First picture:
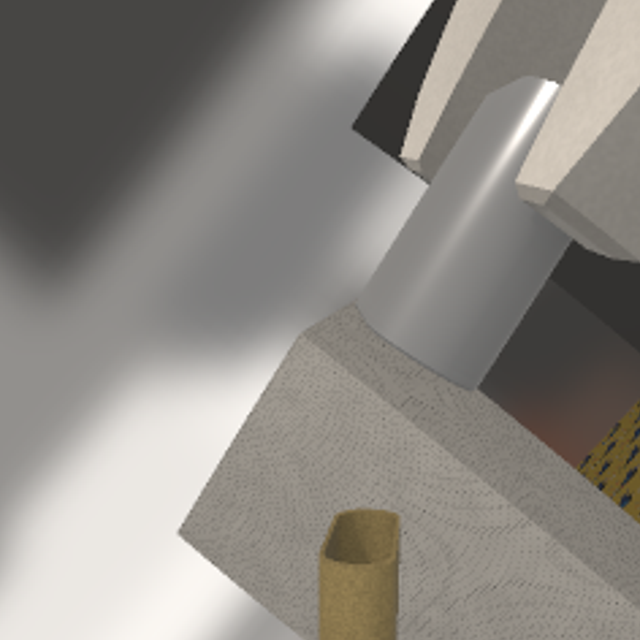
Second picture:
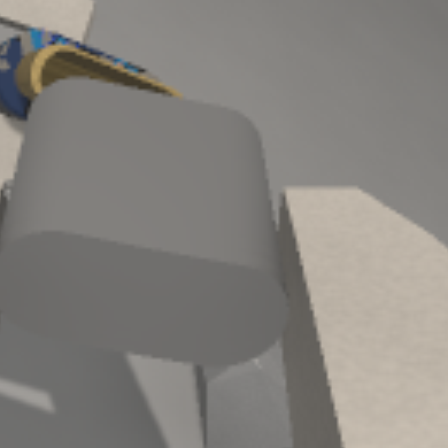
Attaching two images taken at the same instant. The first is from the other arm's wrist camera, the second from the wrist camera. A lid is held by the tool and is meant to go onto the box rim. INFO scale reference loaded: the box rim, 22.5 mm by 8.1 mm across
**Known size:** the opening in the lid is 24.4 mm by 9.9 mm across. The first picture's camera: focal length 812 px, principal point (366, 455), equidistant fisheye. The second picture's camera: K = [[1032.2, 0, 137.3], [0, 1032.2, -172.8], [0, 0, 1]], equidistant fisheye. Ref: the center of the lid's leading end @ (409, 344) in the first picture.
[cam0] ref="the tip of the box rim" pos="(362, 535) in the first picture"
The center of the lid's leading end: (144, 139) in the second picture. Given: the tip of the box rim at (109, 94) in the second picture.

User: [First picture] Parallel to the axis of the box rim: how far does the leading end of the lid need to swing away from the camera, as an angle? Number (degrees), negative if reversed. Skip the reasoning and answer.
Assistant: -3

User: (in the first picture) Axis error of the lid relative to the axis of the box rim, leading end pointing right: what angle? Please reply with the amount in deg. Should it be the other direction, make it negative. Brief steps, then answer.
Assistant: Leading end at (409, 344)
20 mm back along its center line: (506, 191)
If it were straight, that would be at (412, 163)
The difference has a component of 94.0 px right
At about 9.16 px/mm, that's 94.0 / 9.16 = 10.3 mm
Its rear end leans asin(10.3 / 20) = 31° that way, so its leading end points left
Answer: -31

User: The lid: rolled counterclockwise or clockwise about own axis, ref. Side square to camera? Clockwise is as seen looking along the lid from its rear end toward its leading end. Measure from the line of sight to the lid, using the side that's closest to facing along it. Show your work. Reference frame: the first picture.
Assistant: Across its leading end, its midline runs from (359, 314) to (457, 374)
Square to the camera, that would run from (359, 313) to (458, 376)
So it's rolled about 12° counterclockwise
Answer: Counterclockwise

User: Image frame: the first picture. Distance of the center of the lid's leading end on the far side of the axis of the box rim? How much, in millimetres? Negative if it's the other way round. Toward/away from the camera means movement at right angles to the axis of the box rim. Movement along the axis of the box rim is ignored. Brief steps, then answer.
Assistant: Leading end at (409, 344), box rim at (362, 535)
Gap along the axis ≈ 21.3 mm
Pushed straight on, it lands at (404, 531)
Its miss has a component of 4.6 px away from the camera
Scale that way ≈ 2.56 px/mm
Offset = 4.6 / 2.56 = 1.8 mm
Answer: 1.8

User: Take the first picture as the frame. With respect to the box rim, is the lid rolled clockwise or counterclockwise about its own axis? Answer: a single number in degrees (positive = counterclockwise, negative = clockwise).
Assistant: 11

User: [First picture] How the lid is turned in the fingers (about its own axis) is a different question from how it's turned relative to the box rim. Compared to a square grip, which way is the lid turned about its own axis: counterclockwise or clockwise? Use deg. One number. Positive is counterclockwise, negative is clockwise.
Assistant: -12

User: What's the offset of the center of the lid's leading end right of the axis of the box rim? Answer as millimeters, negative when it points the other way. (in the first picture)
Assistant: 4.8

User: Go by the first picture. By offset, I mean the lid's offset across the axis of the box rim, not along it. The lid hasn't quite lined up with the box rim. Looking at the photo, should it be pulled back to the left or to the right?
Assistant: It should be pulled back to the left.

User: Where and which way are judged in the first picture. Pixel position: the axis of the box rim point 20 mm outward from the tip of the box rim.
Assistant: (364, 356)

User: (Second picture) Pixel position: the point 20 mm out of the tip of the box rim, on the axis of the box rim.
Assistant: (141, 95)

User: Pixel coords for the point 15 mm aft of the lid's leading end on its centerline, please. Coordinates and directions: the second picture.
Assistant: (142, 212)

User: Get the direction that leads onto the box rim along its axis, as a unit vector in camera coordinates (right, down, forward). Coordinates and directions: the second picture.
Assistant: [-0.21, 0.25, 0.95]

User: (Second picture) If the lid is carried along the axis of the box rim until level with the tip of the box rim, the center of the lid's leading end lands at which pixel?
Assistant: (110, 131)
